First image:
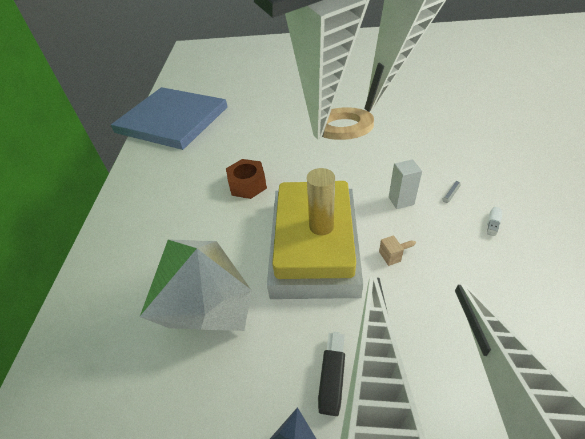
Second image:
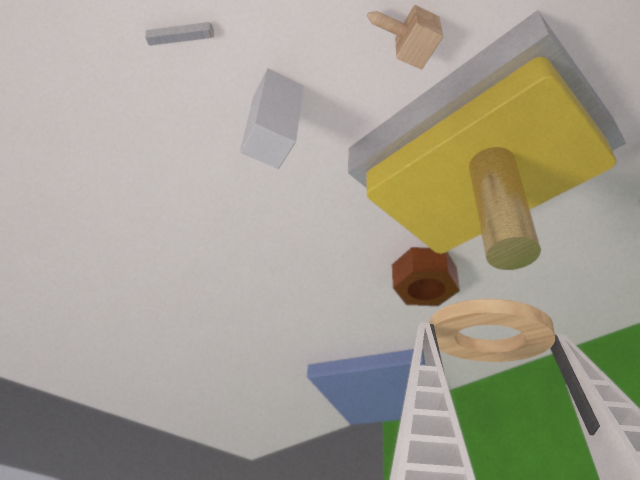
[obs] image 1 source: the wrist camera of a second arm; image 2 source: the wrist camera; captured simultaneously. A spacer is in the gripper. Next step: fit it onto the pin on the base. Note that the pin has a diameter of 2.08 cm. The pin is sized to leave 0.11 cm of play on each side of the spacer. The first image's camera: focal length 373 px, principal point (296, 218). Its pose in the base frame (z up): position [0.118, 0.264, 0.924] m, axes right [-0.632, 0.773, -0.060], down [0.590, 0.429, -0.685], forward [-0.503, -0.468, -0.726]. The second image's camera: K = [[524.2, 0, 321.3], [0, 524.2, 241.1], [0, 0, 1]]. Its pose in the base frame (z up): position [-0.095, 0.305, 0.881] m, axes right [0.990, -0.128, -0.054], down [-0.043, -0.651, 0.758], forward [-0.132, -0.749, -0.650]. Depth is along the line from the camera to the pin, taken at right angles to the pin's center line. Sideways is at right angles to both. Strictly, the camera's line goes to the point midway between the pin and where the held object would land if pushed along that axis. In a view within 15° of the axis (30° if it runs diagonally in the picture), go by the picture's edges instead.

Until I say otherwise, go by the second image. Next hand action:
Swing the spacer's tail end 7.0 degrees right and 5.4 degrees toward the camera, pivoting on its leading end. Shift the spacer 13.3 mm right and 11.1 mm away from the camera. Then guide it straight on.
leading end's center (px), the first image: (343, 126)
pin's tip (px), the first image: (320, 177)
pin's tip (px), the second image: (513, 254)
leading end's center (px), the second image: (489, 326)
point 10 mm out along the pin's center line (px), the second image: (517, 274)
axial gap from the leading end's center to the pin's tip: 37.4 mm
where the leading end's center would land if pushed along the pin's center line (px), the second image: (474, 243)
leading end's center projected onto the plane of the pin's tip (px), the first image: (341, 169)
